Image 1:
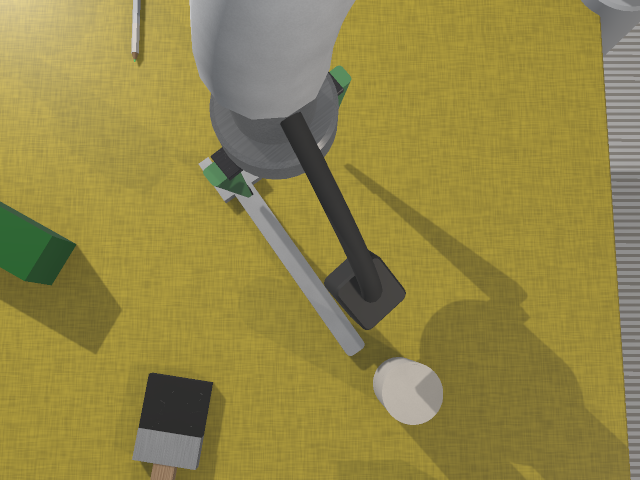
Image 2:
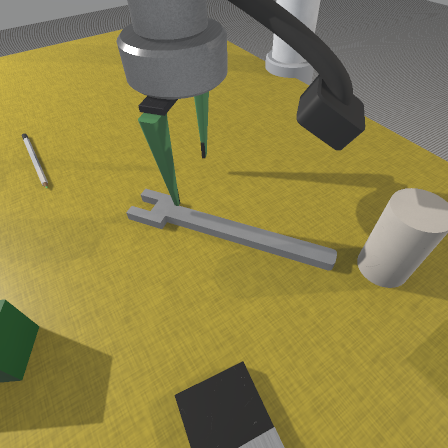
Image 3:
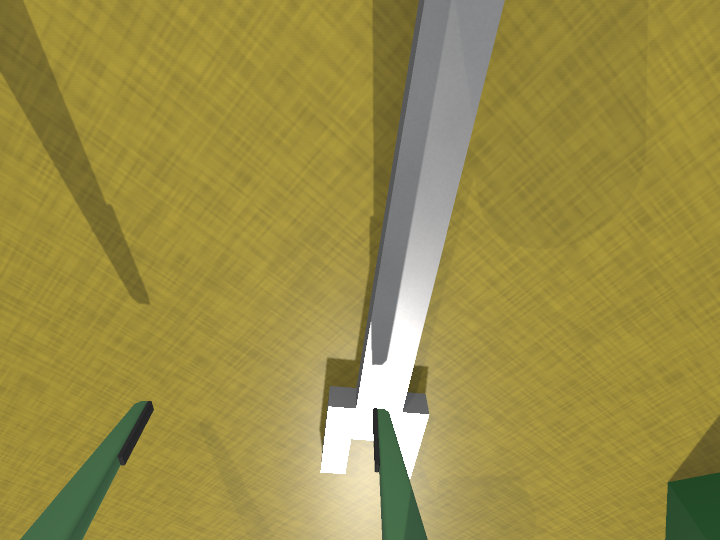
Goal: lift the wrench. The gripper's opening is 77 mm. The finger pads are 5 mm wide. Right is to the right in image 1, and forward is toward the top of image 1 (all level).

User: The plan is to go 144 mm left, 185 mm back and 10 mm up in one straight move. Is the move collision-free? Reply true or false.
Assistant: true
